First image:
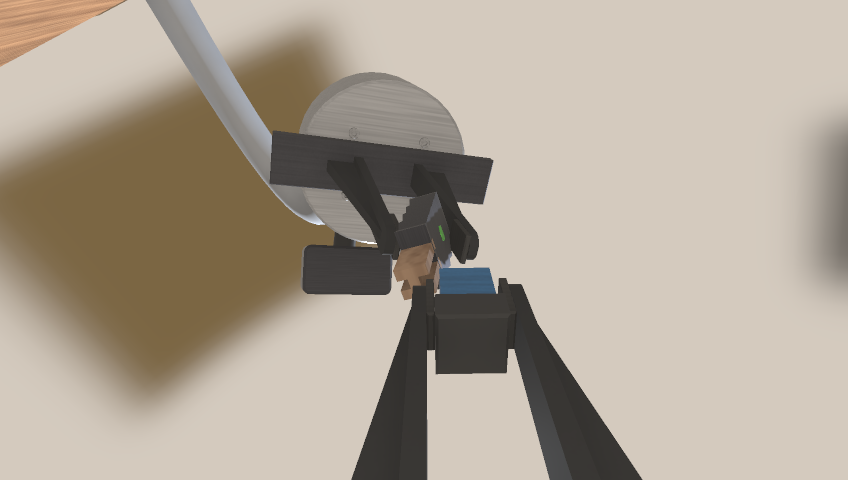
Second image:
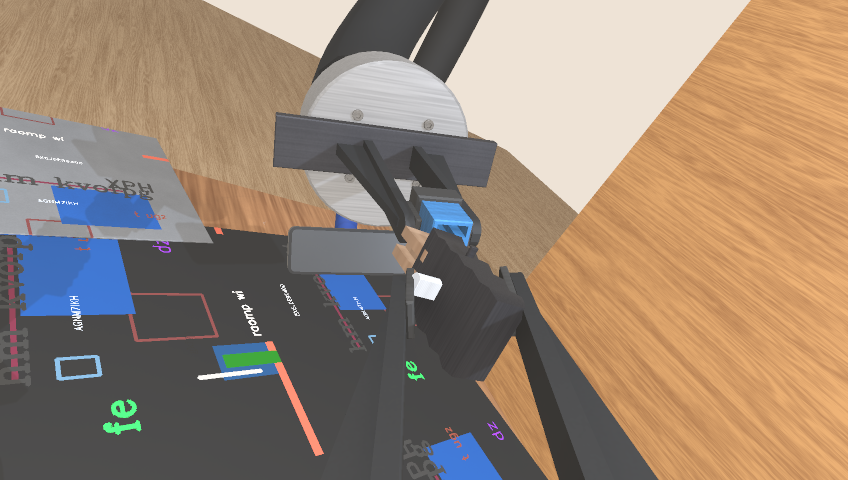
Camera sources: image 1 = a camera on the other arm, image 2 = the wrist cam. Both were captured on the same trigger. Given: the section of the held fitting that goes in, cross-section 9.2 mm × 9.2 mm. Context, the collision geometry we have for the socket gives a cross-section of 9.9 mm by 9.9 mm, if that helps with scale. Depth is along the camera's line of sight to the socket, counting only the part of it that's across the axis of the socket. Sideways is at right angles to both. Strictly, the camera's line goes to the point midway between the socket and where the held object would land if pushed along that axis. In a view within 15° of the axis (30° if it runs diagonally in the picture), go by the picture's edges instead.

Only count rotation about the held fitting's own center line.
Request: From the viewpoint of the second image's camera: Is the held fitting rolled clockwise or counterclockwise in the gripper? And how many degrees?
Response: clockwise, 29 deg
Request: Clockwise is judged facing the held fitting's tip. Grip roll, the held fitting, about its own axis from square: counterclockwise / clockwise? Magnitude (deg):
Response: counterclockwise, 29 deg
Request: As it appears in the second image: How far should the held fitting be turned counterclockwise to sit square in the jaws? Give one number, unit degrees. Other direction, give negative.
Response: 29
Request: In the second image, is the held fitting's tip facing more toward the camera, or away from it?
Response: away
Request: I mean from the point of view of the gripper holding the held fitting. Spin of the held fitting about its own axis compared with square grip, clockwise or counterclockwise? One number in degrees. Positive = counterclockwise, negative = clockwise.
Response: -29
